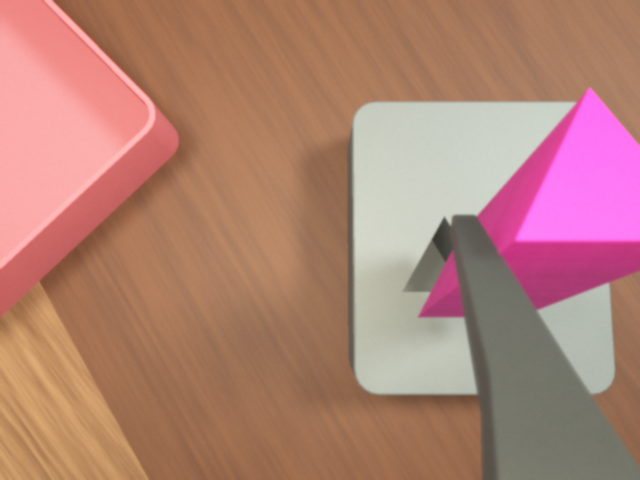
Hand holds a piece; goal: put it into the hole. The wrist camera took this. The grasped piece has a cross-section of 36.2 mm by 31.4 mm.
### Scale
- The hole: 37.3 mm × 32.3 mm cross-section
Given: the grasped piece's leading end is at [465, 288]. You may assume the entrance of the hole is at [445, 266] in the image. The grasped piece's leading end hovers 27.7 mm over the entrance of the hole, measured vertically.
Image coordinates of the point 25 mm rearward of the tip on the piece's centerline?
[487, 272]
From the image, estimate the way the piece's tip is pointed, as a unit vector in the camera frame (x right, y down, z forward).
[0.00, 0.29, 0.96]
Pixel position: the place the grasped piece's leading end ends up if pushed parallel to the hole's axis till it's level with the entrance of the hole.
[446, 289]
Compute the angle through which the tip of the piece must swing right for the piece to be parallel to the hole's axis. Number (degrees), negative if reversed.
0
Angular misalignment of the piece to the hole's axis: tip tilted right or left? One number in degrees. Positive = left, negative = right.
0
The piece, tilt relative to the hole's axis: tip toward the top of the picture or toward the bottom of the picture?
down
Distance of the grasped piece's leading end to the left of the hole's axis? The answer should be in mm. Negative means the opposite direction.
0
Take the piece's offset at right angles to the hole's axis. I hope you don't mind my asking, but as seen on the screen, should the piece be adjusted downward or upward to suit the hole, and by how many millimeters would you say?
Upward, 10 mm
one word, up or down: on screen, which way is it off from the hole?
down
